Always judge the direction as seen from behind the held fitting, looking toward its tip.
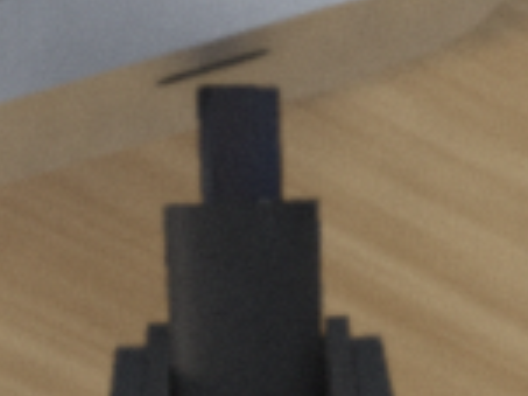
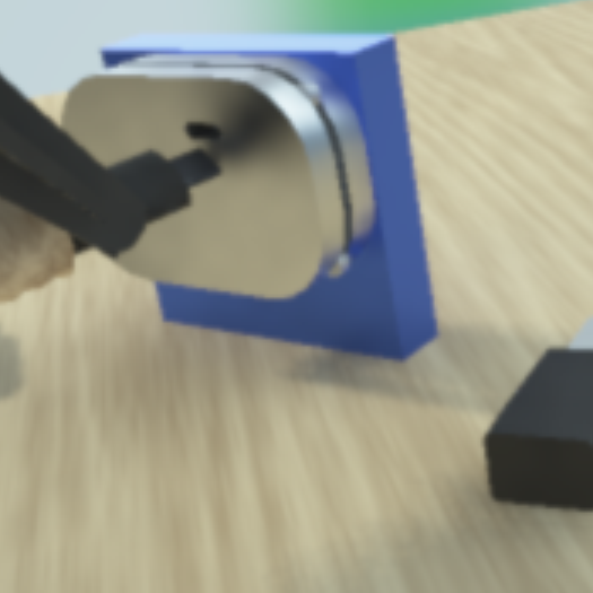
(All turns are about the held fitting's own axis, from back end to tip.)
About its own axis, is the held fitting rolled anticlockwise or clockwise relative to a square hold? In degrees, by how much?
clockwise, 31 degrees
